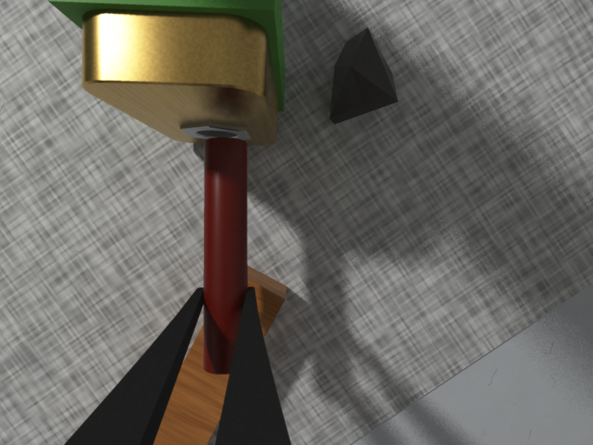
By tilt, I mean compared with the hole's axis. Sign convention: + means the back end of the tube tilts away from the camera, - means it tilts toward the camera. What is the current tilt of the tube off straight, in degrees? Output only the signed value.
-6
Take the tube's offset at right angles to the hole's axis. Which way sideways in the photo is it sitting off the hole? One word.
right
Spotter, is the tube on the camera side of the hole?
Yes
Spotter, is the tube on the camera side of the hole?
Yes
